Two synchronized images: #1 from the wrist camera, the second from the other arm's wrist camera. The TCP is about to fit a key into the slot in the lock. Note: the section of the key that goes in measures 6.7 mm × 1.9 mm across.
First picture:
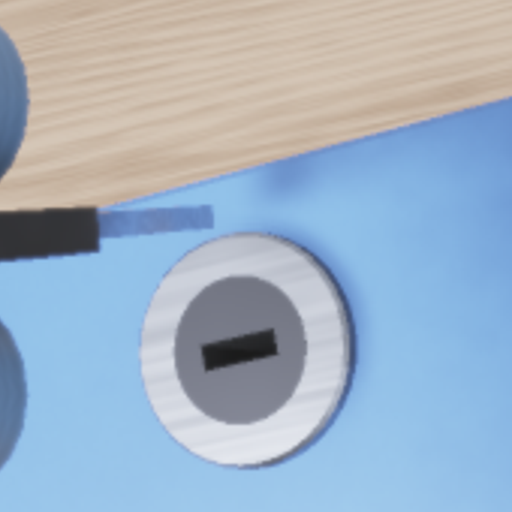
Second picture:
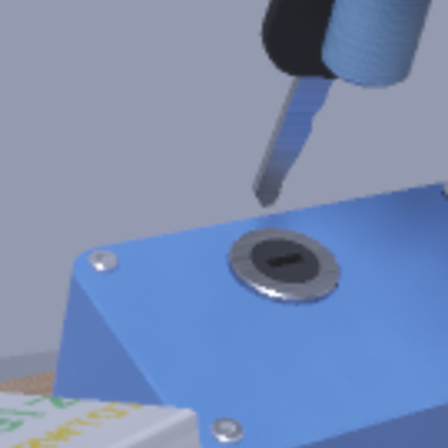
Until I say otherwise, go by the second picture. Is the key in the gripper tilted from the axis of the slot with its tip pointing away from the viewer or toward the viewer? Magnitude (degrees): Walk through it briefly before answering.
Tip at [265, 202]
30 mm back along its center line: [315, 76]
If it were straight, that would be at [301, 60]
The difference has a component of 9.7 px toward the viewer
At about 2.84 px/mm, that's 9.7 / 2.84 = 3.4 mm
Its back end leans asin(3.4 / 30) = 7° that way, so its tip points away from the viewer
Answer: Away, 7 degrees
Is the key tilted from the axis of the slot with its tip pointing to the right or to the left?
Left
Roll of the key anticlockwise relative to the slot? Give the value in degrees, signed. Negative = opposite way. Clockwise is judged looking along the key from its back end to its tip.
-11
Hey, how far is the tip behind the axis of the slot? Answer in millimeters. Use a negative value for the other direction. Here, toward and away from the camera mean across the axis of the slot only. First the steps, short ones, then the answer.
The second picture: tip at [265, 202], slot at [285, 260]
The first picture: tip at [202, 217], slot at [239, 350]
Let g be the gap along the axis, d the offset away from the second picture's camera, and s the offset to the right in the second picture
s ≈ -6.0 mm
In the second picture it looks 9.2 mm out along the axis: 0.81 g + 0.59 d + 0.01 s = 9.2
In the first picture it looks -10.6 mm across the axis (down is positive): -0.92 d + 0.39 s = -10.6
Solving: g = 4.9 mm, d = 9.0 mm
Answer: 9.0
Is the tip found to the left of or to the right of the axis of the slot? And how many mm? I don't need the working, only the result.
Left, 6.0 mm
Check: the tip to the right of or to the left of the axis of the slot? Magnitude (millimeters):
Left, 6.0 mm
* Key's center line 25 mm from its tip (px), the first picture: [39, 229]
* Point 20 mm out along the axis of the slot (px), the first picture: [112, 336]
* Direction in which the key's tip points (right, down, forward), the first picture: [0.35, -0.13, 0.93]
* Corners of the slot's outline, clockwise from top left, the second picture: [265, 260], [298, 253], [305, 261], [271, 268]
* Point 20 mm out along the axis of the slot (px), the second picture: [310, 169]
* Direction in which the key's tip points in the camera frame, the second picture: [-0.29, 0.70, 0.65]
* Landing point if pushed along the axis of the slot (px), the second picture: [260, 224]
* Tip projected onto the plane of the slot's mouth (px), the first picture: [231, 223]
